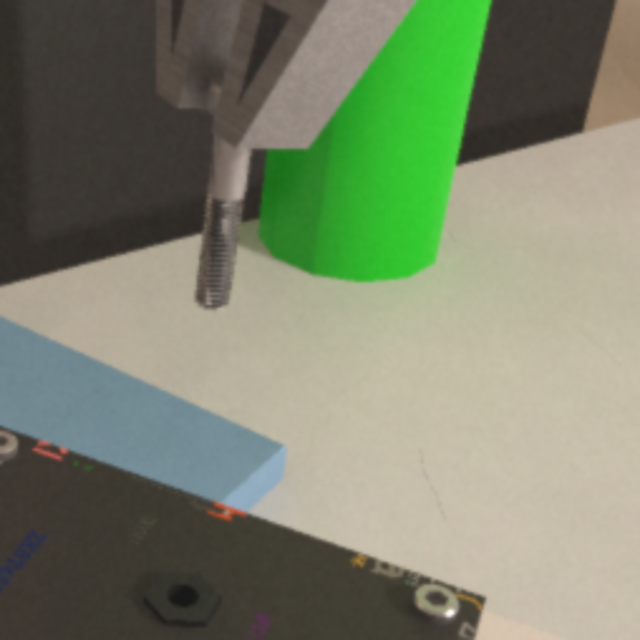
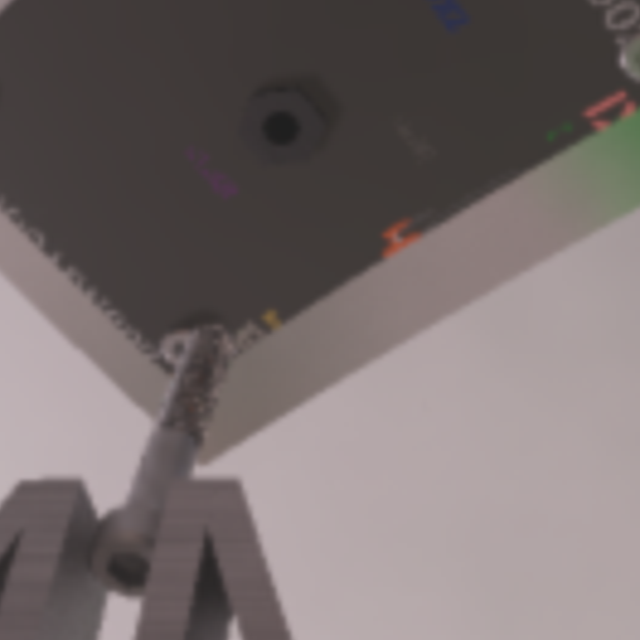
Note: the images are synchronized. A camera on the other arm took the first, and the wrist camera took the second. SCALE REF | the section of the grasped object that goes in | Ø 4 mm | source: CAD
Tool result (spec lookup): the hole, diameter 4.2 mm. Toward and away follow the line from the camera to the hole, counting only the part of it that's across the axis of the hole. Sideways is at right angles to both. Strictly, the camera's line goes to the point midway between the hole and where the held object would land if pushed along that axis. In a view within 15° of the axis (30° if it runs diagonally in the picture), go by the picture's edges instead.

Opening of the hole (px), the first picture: (182, 595)
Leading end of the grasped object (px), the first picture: (211, 301)
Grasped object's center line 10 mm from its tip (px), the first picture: (222, 223)
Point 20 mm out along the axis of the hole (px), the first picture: (192, 477)
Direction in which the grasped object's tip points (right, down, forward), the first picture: [-0.02, 0.84, 0.55]
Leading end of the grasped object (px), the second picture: (211, 344)
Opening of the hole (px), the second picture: (281, 128)
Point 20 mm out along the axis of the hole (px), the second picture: (254, 203)
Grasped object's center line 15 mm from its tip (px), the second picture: (168, 460)
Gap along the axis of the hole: 45 mm
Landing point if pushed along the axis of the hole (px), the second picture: (281, 133)
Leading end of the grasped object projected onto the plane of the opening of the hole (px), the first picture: (186, 593)
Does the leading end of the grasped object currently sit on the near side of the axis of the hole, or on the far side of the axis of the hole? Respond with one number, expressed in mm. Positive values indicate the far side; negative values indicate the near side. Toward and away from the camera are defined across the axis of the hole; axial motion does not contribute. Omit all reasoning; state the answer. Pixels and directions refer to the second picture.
1
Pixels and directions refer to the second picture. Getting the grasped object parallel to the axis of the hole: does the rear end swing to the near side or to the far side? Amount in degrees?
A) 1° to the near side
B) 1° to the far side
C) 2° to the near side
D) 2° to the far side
C
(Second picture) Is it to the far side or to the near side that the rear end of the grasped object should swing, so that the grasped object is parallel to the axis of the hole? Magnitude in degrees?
2° to the near side
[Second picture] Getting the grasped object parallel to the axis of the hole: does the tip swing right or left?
Left
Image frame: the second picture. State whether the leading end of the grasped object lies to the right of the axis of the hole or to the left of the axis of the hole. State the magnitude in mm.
0 mm
